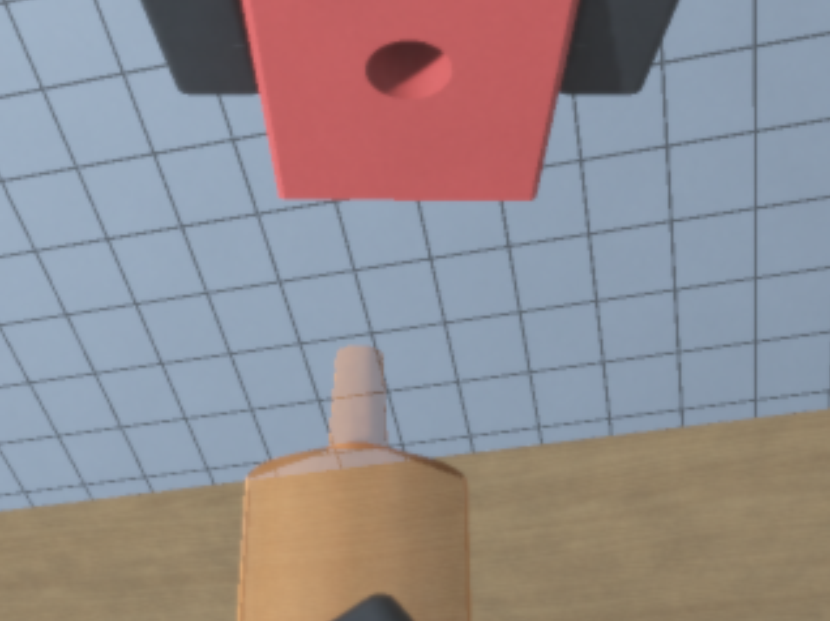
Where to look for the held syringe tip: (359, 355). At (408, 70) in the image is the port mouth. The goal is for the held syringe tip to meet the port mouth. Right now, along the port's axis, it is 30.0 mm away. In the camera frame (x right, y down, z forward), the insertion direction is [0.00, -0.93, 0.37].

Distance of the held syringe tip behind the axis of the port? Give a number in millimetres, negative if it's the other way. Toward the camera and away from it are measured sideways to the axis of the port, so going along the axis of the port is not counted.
1.3

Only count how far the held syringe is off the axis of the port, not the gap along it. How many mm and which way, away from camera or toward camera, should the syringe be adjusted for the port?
1.3 mm toward the camera.

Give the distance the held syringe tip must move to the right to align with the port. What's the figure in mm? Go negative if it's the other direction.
4.3

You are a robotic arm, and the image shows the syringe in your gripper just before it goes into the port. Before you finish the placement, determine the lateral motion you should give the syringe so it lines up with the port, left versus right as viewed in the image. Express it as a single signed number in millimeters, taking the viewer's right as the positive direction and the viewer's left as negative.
+4.3 mm

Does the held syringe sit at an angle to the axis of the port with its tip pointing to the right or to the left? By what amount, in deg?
0°

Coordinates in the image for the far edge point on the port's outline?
(407, 99)

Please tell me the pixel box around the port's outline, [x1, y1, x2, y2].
[365, 40, 452, 99]

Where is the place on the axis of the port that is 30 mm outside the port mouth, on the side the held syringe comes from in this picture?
(409, 349)

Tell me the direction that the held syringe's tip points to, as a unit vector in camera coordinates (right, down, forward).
[0.00, -0.93, 0.37]

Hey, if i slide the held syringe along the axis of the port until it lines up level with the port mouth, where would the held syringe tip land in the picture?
(364, 78)

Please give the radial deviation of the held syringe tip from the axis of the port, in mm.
4.5
